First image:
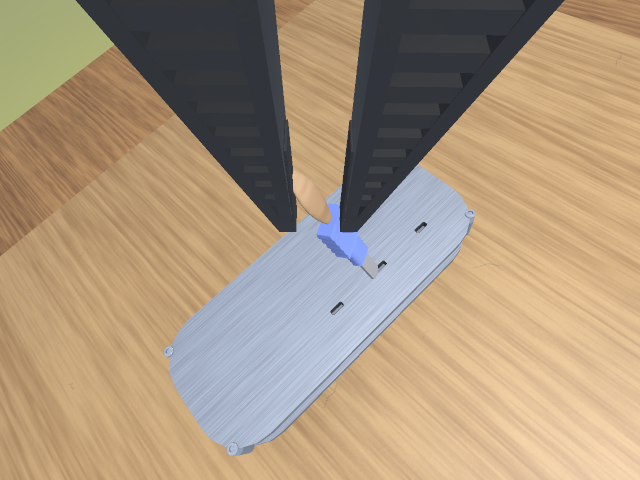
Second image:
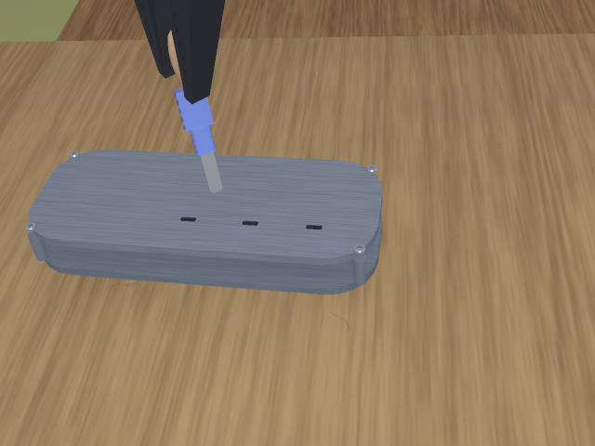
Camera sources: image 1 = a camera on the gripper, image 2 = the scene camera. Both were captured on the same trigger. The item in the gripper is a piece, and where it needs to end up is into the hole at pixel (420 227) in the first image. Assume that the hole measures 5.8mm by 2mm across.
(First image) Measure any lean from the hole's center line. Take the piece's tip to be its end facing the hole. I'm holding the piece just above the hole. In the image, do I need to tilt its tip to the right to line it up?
No
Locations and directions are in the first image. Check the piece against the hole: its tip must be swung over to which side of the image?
Left
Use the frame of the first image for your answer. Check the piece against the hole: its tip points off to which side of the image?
Right
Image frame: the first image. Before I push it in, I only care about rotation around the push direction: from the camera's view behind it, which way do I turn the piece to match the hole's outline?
Clockwise
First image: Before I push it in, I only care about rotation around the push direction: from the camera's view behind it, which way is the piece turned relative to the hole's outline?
Counterclockwise
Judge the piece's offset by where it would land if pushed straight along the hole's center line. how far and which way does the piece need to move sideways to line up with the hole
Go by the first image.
16.2 mm right
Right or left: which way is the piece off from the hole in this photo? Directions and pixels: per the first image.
It's off to the left.
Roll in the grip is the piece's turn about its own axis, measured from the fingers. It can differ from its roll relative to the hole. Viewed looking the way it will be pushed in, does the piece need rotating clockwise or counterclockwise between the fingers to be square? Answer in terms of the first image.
counterclockwise
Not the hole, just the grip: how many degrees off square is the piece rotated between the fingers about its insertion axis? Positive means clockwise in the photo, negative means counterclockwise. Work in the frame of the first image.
21°
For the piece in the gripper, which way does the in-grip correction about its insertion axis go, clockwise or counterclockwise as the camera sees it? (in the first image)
counterclockwise
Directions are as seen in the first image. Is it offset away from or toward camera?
Toward
